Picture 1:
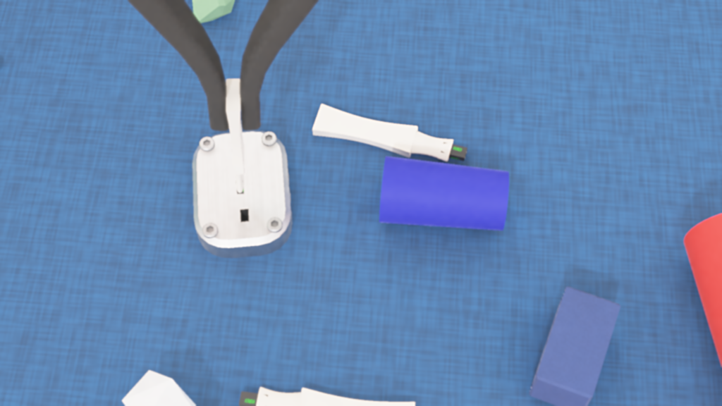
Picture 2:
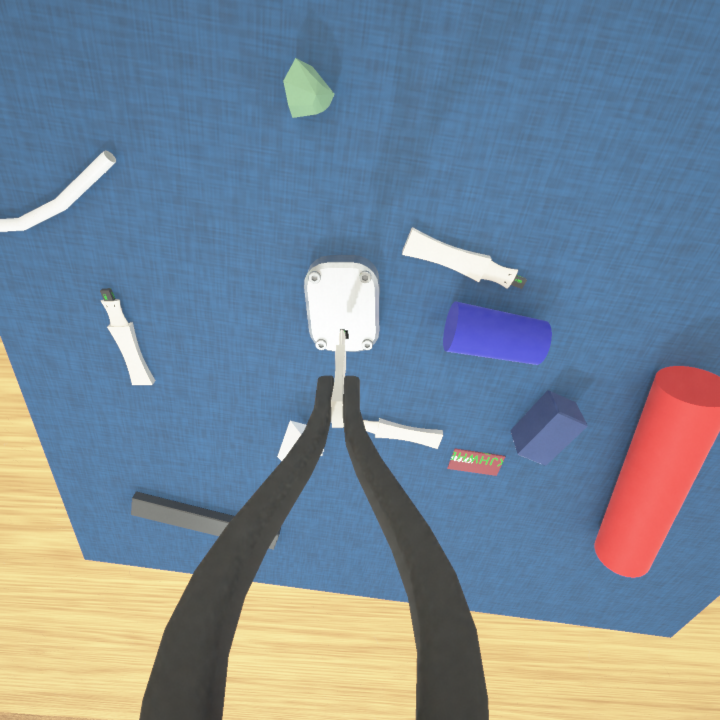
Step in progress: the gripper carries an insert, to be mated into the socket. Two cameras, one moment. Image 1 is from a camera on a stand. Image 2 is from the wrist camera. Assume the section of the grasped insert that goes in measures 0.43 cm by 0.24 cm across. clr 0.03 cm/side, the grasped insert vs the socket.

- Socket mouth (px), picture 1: (244,215)
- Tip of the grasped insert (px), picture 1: (240,188)
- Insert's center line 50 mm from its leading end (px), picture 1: (233,103)
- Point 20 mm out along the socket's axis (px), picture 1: (238,186)
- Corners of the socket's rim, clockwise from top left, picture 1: (239,209), (248,208), (249,221), (240,222)
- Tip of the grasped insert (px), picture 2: (342,332)
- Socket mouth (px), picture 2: (345,334)
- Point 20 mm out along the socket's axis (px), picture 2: (341,359)
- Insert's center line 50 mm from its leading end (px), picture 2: (337,406)
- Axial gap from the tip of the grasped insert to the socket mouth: 7.9 mm
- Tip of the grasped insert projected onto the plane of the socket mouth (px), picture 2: (344,323)
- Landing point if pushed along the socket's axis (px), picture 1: (242,200)

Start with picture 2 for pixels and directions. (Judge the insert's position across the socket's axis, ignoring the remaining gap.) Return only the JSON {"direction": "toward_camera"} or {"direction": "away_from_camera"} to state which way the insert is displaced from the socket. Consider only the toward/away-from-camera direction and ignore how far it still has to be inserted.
{"direction": "toward_camera"}

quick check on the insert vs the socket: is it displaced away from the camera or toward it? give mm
toward the camera, 5.6 mm

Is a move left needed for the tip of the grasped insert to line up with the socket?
No

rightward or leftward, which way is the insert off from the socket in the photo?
leftward

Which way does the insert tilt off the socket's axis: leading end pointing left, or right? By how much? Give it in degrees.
Left, 3 deg

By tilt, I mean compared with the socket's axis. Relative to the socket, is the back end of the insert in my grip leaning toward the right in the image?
Yes

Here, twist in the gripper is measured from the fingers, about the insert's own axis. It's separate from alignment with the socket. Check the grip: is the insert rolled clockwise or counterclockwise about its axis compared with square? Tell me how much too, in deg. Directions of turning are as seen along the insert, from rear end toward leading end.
0 deg

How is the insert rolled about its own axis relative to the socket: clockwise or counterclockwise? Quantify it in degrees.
Clockwise, 2 deg

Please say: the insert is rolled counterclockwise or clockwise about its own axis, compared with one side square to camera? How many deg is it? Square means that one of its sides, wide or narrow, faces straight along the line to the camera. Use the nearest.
Unclear from this view: probably between 14 deg clockwise and 16 deg counterclockwise. I'd look again from closer, or from another side.

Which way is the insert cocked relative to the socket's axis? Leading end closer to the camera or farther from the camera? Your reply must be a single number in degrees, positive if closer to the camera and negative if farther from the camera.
-1
